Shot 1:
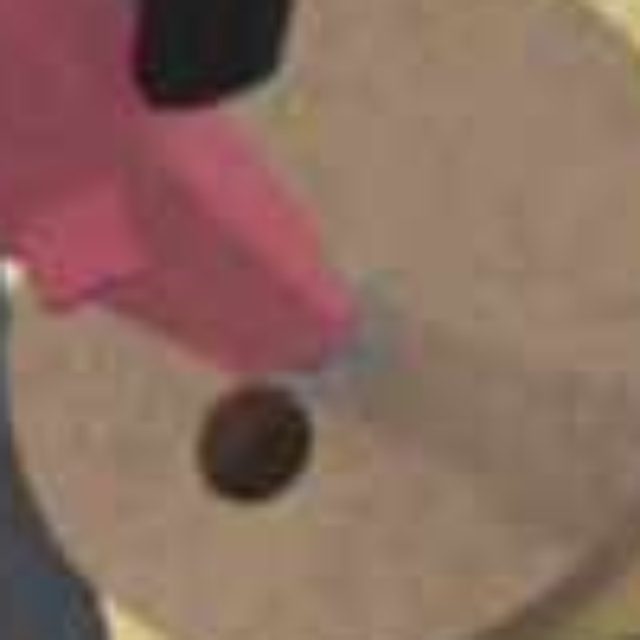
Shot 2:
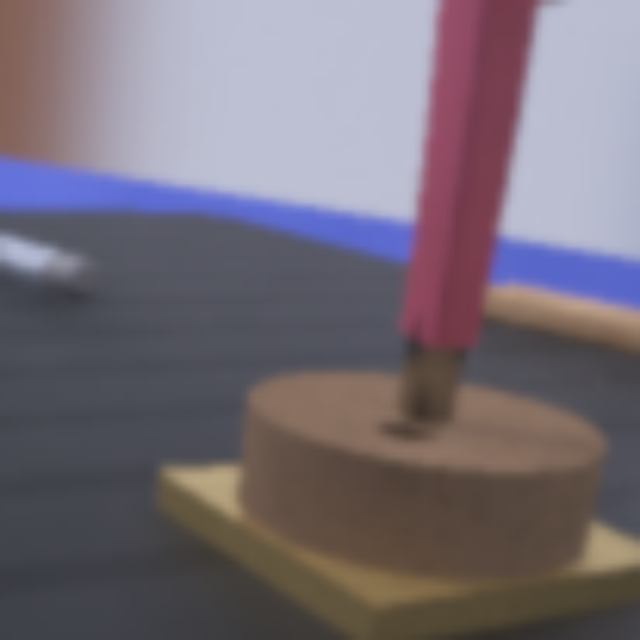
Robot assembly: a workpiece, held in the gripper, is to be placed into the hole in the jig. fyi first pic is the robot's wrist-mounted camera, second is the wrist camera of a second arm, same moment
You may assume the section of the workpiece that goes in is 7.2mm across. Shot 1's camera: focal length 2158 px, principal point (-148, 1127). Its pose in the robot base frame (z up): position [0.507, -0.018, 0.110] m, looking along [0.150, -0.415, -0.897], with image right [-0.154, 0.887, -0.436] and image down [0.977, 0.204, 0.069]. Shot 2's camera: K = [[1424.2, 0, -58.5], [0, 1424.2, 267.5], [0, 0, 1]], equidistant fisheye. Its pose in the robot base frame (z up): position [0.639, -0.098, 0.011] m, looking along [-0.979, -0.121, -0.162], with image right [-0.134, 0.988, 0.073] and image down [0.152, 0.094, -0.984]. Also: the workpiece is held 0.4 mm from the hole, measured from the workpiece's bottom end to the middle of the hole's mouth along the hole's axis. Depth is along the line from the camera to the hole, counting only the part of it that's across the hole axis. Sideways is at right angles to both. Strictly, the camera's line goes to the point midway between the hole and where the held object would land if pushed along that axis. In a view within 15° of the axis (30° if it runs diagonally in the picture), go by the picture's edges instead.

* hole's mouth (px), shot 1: (253, 443)
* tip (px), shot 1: (317, 332)
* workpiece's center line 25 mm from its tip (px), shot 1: (208, 244)
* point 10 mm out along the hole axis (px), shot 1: (208, 408)
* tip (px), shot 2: (424, 415)
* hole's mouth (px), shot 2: (410, 431)
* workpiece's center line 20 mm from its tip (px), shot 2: (452, 253)
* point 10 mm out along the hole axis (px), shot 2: (422, 346)
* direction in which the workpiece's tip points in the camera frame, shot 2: [-0.09, 0.97, 0.23]
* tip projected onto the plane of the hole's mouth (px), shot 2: (423, 418)
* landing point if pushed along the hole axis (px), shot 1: (319, 334)
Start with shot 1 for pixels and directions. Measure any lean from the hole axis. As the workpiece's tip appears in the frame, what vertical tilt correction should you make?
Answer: Tip tilted down
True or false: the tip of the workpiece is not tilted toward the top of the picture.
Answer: False
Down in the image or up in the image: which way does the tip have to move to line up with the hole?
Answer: down
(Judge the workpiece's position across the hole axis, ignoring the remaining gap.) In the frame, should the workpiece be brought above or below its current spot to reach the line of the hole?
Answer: Below
